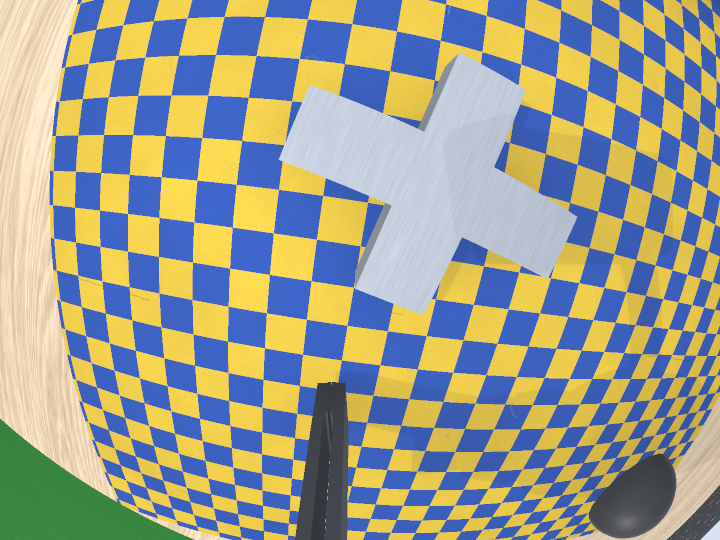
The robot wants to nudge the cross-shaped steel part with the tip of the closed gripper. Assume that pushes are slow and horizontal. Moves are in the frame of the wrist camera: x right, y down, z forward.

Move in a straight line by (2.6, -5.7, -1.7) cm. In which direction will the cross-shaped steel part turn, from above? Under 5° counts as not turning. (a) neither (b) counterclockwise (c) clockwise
a

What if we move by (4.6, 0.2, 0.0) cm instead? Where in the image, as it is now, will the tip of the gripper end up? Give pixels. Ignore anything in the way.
(464, 407)

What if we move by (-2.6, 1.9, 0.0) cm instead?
(264, 448)

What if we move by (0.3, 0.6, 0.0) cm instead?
(343, 422)

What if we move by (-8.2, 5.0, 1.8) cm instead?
(170, 472)
